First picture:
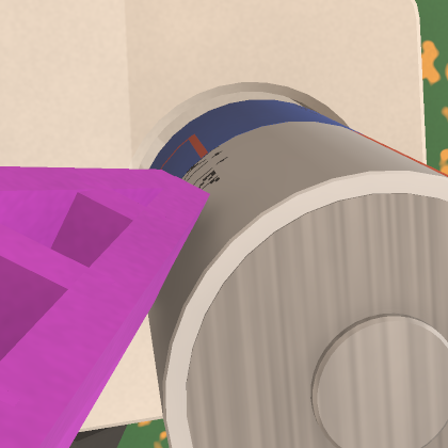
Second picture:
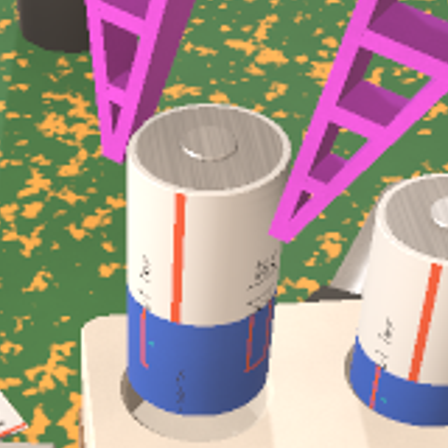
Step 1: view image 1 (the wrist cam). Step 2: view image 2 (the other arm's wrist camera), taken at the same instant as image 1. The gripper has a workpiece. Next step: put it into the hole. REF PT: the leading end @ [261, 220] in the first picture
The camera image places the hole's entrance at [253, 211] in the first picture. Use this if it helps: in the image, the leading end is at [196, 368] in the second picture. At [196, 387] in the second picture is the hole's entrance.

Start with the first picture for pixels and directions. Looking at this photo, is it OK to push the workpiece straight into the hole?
Yes. It's lined up and straight, so guide it straight in.

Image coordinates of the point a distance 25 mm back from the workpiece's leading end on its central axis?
[295, 266]

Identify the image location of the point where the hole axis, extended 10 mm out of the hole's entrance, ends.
[264, 225]

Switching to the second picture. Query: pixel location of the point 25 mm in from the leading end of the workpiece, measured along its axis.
[201, 285]

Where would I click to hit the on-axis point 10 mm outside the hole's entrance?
[198, 356]

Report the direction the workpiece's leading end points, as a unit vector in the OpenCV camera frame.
[0.06, 0.68, 0.73]

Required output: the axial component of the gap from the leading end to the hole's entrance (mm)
6.0

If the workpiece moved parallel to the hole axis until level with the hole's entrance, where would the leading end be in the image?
[195, 387]

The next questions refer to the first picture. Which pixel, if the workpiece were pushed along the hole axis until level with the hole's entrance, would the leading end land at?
[254, 212]
